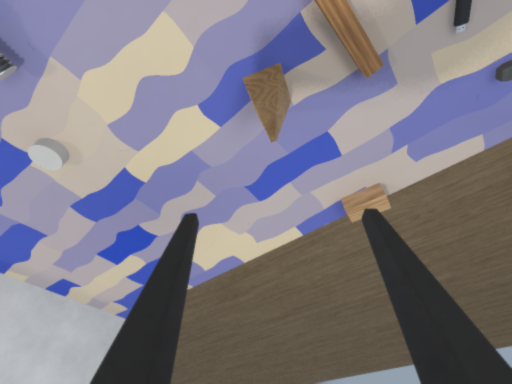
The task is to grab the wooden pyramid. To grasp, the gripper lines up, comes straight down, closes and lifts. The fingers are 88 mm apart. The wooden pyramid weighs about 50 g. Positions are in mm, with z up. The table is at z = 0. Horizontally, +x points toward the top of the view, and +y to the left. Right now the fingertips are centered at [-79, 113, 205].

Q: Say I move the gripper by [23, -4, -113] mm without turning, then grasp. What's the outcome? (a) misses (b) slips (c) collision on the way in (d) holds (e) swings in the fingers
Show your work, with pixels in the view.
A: Open fingertips: [222, 96] and [331, 92]
Their height above the table: 93 mm
Way in: clear.
Between the pads: nothing. They close 17 mm to the side of it.
Answer: a

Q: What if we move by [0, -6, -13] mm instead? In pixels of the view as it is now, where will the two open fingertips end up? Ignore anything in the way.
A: [212, 201] and [366, 196]

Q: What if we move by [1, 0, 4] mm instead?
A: [196, 222] and [365, 218]
